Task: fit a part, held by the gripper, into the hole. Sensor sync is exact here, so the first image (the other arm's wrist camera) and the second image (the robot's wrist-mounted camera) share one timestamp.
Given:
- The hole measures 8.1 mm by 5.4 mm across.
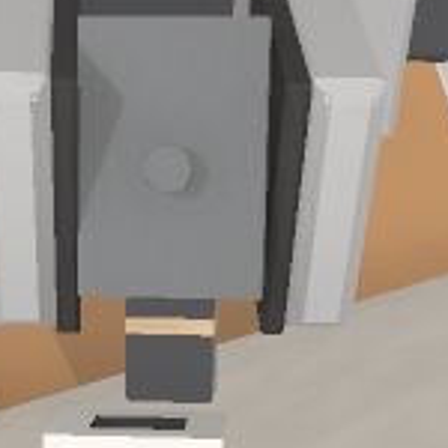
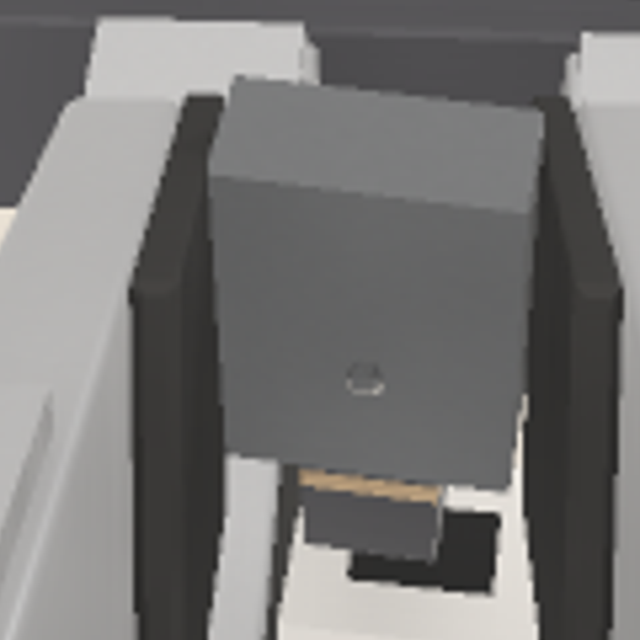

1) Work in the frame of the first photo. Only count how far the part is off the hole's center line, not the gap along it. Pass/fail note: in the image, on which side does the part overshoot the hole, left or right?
Right
